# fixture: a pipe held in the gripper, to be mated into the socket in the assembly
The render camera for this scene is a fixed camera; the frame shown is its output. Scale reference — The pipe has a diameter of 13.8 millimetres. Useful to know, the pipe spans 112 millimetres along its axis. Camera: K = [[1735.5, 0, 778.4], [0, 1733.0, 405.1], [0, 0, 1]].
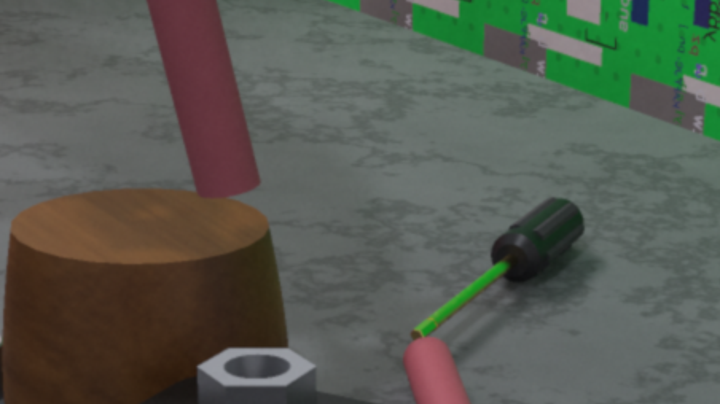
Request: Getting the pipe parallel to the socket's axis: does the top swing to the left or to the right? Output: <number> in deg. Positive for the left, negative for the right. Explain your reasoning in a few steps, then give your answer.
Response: Tip at (229, 187)
30 mm back along its center line: (195, 54)
If it were straight, that would be at (224, 52)
The difference has a component of 29.4 px to the left
At about 4.93 px/mm, that's 29.4 / 4.93 = 6.0 mm
Its top leans asin(6.0 / 30) = 12° that way, so its tip points to the right
Answer: -12
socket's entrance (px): (257, 366)
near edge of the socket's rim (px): (257, 378)
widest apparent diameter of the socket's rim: 67 px
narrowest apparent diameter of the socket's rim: 24 px
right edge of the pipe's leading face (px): (260, 181)
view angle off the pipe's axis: 73 degrees
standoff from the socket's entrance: 43.3 mm
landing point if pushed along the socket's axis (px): (234, 368)
